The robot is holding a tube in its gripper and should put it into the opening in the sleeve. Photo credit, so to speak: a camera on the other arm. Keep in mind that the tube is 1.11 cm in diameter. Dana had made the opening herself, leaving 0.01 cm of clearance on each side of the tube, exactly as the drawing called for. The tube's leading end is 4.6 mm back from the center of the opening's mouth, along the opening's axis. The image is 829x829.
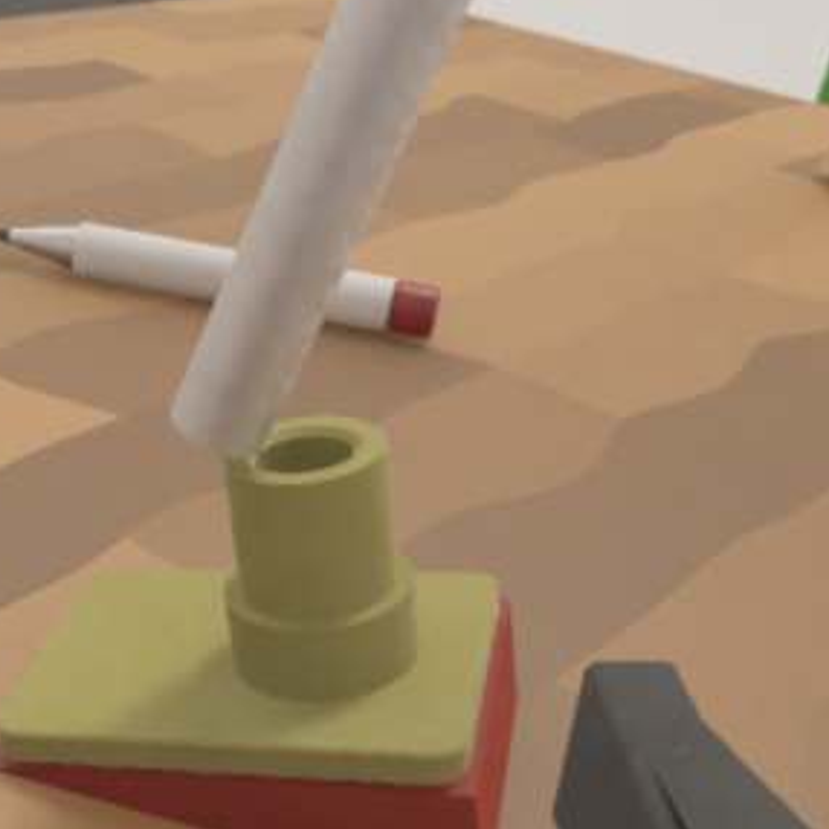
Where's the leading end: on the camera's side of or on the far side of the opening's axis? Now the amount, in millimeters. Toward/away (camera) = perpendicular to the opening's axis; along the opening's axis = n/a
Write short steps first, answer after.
Leading end at [217, 428], opening at [303, 448]
Gap along the axis ≈ 4.6 mm
Pushed straight in, it lands at [222, 466]
Its miss has a component of 6.9 px towards the camera
Scale that way ≈ 3.53 px/mm
Offset = 6.9 / 3.53 = 2.0 mm
So: Camera's side, 2.0 mm
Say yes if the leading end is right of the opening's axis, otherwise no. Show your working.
Leading end at [217, 428], opening at [303, 448]
Gap along the axis ≈ 4.6 mm
Pushed straight in, it lands at [222, 466]
Its miss has a component of 82.9 px left
Scale that way ≈ 8.86 px/mm
Offset = 82.9 / 8.86 = 9.4 mm
So: No
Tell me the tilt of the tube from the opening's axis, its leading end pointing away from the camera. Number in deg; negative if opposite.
8
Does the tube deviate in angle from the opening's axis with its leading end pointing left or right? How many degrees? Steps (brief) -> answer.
Leading end at [217, 428]
30 mm back along its center line: [326, 180]
If it were straight, that would be at [179, 154]
The difference has a component of 142.8 px right
At about 10.04 px/mm, that's 142.8 / 10.04 = 14.2 mm
Its rear end leans asin(14.2 / 30) = 28° that way, so its leading end points left
So: Left, 28°
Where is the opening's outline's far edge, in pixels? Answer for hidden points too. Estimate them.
[300, 429]
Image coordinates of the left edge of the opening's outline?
[254, 455]
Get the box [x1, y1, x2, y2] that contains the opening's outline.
[254, 428, 353, 469]
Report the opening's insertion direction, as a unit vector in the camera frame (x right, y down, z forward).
[0.16, 0.86, 0.49]
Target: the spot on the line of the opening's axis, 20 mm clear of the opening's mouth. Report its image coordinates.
[285, 277]
